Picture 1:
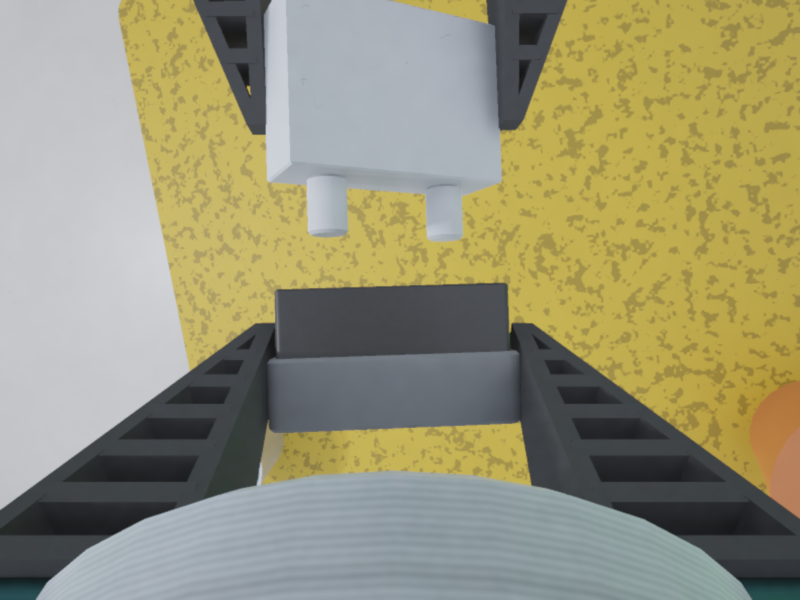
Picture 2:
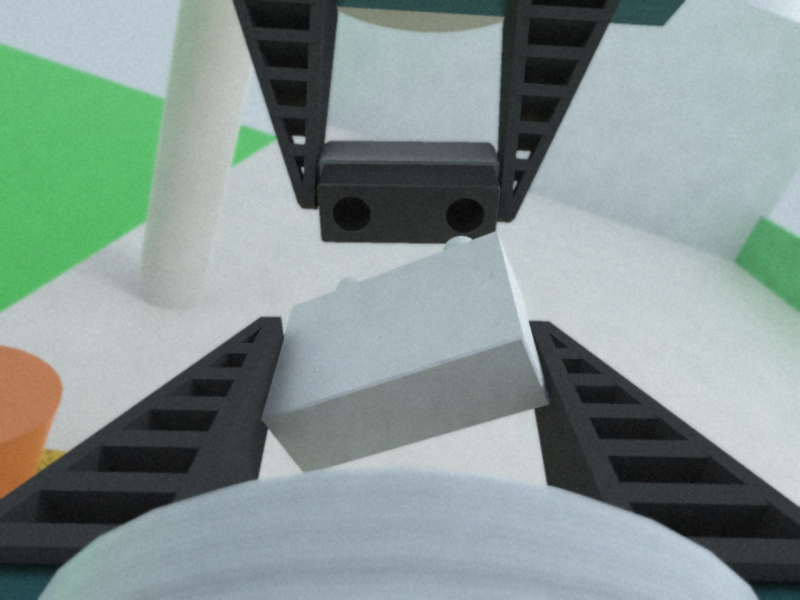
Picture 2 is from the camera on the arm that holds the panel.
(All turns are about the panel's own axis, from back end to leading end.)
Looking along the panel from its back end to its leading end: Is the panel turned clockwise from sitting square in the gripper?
no
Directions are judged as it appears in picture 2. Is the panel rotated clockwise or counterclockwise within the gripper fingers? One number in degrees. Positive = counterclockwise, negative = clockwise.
24
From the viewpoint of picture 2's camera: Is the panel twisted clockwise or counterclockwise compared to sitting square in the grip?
counterclockwise
